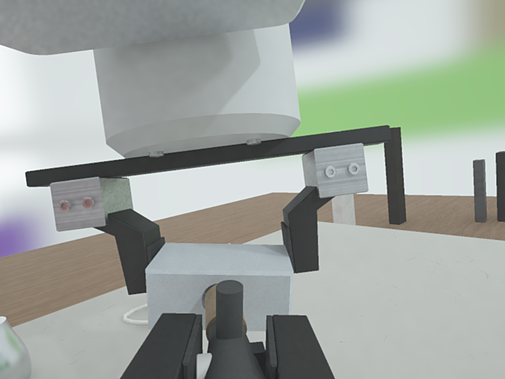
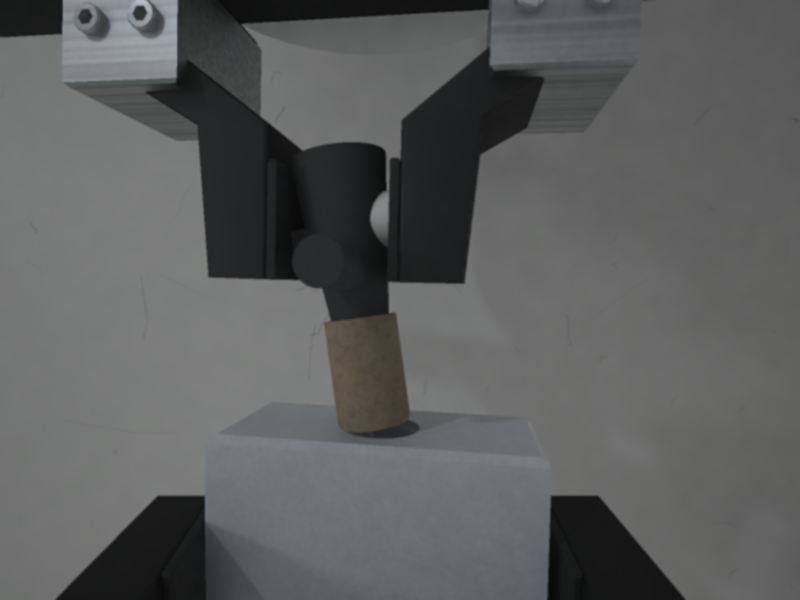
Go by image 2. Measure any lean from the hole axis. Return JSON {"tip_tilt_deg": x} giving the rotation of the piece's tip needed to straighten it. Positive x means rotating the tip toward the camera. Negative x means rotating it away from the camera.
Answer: {"tip_tilt_deg": -3}

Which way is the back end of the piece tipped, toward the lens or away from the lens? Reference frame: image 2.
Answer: Away from the lens

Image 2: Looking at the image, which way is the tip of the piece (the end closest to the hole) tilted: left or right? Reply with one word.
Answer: right

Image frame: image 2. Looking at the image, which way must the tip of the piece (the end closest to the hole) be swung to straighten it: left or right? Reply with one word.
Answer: left

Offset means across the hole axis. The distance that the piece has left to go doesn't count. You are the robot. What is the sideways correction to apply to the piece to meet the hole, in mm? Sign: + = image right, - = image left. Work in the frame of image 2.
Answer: +1.1 mm

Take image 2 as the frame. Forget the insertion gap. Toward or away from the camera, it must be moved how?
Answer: Away from the camera
